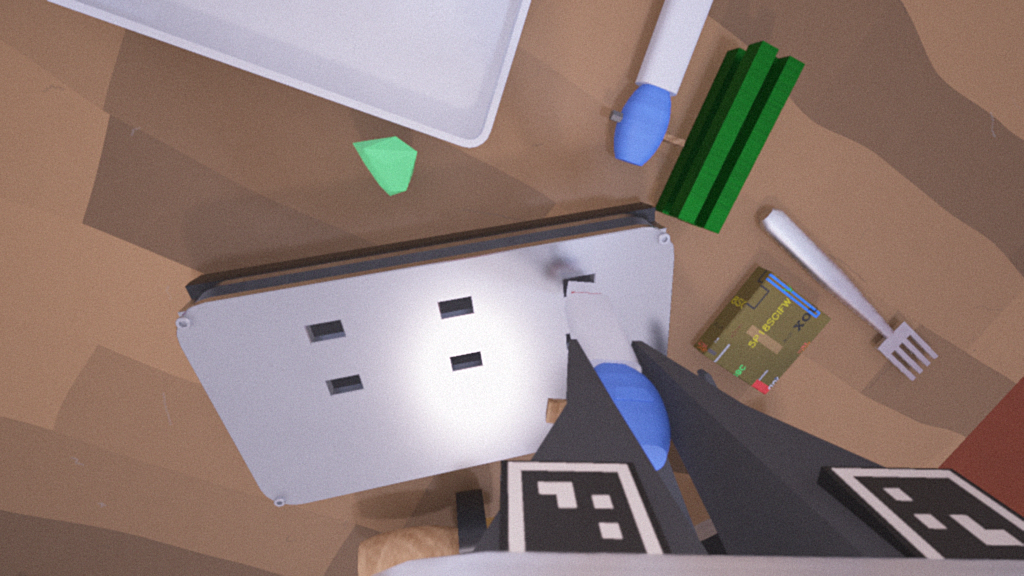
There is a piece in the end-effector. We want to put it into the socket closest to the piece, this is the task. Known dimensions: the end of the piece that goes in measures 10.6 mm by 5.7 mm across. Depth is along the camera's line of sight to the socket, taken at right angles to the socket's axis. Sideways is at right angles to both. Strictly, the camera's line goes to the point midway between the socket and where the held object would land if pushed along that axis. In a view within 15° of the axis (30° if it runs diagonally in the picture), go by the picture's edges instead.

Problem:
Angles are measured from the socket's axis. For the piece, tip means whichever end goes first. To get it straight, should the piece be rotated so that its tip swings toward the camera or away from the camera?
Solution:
Toward the camera
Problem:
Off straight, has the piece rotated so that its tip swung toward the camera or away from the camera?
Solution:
Away from the camera
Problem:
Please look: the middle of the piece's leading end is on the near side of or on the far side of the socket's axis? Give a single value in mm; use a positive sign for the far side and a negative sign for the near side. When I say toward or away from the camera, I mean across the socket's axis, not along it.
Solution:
0.1
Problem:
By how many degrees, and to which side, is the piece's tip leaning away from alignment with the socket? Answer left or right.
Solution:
8.0 degrees, right
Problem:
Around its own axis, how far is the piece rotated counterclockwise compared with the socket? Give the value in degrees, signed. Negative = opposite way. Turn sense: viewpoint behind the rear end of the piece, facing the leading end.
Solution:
-10.9
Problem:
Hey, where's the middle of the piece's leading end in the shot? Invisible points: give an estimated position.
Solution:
(581, 288)
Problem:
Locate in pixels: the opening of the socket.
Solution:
(579, 285)
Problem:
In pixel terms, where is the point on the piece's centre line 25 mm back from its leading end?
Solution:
(593, 322)
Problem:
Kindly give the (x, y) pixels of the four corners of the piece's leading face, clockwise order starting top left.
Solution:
(568, 281), (595, 283), (593, 295), (566, 294)
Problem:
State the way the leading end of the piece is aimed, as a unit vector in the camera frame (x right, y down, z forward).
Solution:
[0.00, -0.44, 0.90]
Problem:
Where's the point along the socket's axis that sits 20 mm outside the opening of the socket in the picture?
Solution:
(598, 310)
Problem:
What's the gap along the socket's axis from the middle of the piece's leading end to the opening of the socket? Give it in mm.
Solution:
2.5 mm
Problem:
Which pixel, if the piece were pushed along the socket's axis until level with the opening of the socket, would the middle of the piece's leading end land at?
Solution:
(579, 285)
